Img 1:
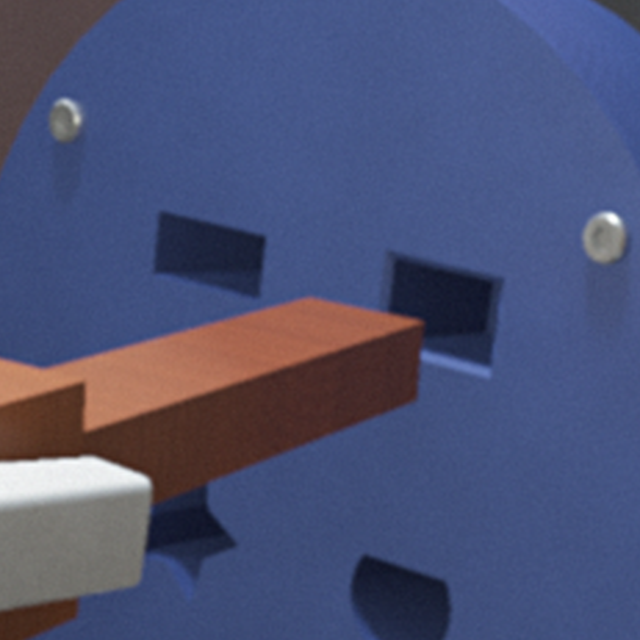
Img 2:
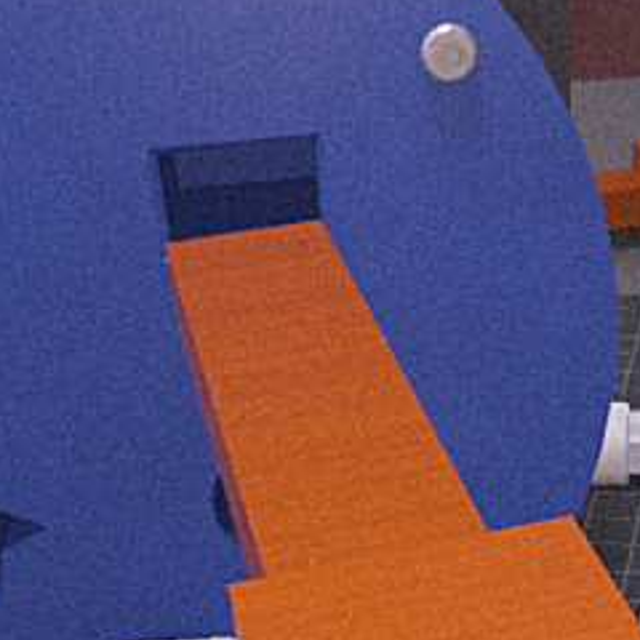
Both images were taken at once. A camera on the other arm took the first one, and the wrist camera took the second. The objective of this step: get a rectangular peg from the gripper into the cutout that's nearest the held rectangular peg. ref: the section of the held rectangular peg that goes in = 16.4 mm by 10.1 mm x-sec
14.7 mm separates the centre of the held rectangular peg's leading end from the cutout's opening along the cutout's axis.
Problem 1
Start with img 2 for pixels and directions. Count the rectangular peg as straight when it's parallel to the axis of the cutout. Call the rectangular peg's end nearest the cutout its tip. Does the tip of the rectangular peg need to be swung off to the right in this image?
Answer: Yes.
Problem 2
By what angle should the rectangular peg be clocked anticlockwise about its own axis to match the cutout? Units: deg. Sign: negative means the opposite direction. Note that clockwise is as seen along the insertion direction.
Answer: 0
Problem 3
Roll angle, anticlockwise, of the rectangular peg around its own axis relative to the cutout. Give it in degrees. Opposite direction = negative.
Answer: 0
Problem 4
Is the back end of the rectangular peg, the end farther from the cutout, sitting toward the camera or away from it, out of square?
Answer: Away from it
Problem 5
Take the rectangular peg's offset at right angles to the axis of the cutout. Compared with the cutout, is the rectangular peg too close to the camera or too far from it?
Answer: Too far
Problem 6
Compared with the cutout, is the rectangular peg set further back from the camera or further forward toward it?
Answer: Further back
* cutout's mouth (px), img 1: (437, 313)
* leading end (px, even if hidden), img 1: (364, 348)
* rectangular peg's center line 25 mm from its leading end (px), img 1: (251, 385)
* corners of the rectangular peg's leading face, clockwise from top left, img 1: (313, 300), (422, 323), (416, 396), (309, 371)
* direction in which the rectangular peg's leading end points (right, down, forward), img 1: [0.40, -0.22, 0.89]
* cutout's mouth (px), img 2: (241, 197)
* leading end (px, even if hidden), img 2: (248, 273)
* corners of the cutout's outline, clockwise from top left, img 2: (155, 156), (313, 141), (324, 237), (170, 252)
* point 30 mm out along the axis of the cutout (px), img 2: (240, 293)
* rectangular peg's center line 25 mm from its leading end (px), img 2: (292, 383)
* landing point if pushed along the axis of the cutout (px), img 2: (248, 229)
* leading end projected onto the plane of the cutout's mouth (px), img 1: (435, 341)
